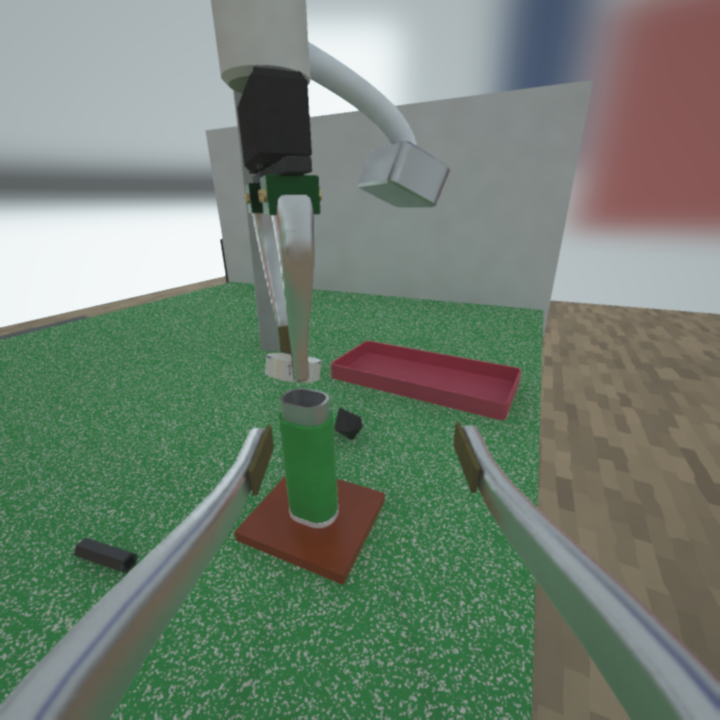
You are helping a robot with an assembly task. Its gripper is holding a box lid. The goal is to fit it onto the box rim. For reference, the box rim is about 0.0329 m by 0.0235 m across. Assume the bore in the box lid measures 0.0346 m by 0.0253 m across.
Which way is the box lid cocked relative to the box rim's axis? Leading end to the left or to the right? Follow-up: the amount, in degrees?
left, 10°

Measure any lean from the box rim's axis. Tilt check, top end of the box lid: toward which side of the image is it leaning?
Right

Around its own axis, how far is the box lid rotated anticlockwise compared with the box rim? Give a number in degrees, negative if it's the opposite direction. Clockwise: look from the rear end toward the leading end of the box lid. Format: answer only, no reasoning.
-19

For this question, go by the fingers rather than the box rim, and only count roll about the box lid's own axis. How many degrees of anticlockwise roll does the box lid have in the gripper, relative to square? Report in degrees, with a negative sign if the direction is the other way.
24

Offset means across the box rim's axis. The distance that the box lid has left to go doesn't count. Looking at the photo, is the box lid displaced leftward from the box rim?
Yes

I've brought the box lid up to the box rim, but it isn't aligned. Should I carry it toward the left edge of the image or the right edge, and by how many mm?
The right edge, 7 mm

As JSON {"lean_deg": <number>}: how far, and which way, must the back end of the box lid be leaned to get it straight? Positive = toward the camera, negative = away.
{"lean_deg": 14}

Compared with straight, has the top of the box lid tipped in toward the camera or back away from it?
It has tipped 14 degrees back away from the camera.

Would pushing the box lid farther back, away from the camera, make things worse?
Yes

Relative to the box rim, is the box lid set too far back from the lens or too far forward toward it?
Too far back from the lens, 10 mm.
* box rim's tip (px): [304, 397]
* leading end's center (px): [292, 376]
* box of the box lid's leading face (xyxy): [265, 370, 319, 382]
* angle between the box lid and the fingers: 17°
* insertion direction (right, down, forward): [0.01, 0.92, 0.39]
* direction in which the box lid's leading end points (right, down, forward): [-0.10, 0.99, 0.13]
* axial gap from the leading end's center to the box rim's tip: 12 mm
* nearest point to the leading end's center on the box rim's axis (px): [303, 382]
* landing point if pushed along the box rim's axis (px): [293, 391]
